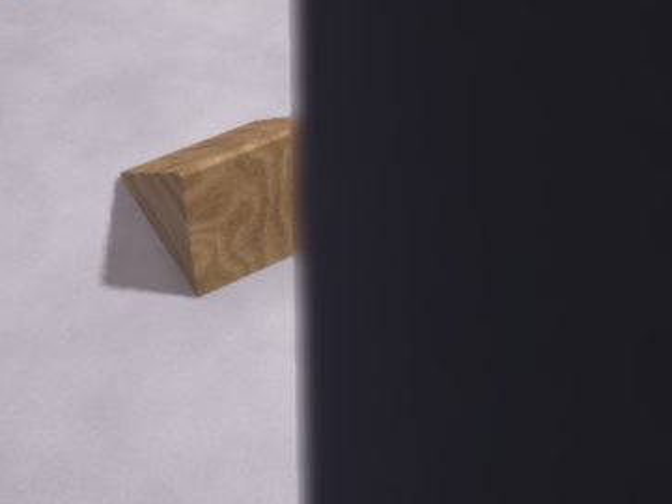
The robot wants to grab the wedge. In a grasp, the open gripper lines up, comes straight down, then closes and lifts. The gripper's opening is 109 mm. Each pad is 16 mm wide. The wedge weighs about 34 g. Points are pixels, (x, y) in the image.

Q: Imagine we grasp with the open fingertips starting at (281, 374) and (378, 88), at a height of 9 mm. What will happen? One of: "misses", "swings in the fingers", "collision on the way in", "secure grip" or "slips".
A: slips
